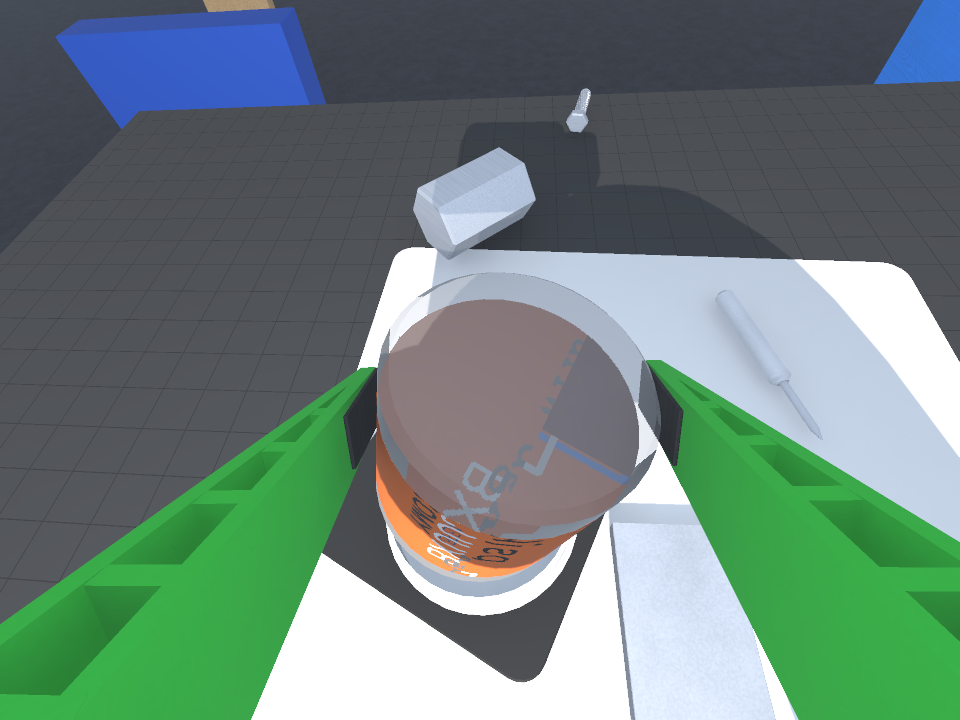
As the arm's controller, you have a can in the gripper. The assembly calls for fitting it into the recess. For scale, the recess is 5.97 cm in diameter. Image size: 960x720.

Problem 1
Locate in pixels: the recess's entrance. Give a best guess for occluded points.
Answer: [478, 494]
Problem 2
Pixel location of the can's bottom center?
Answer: [474, 475]
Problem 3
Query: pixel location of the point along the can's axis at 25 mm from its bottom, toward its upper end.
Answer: [492, 440]
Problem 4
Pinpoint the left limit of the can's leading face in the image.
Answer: [383, 488]
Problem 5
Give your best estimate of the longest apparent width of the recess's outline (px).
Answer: 185
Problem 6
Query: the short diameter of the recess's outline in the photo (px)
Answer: 180
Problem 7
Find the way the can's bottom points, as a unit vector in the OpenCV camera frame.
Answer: [-0.18, 0.57, 0.80]
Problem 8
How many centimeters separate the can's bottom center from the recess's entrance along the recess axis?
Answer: 1.74 cm
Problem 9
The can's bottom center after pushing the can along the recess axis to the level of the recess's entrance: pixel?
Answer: [478, 495]
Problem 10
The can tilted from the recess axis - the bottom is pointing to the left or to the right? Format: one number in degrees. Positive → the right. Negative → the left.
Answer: -14
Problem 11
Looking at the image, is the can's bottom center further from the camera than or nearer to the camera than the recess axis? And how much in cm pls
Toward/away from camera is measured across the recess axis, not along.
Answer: 0.01 cm nearer
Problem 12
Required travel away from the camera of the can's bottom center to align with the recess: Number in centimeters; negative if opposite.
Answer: 0.01
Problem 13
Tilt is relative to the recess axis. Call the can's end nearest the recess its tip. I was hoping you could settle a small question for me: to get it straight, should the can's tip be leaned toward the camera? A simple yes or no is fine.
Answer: Yes
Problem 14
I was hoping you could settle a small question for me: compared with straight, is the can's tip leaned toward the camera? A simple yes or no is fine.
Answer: No
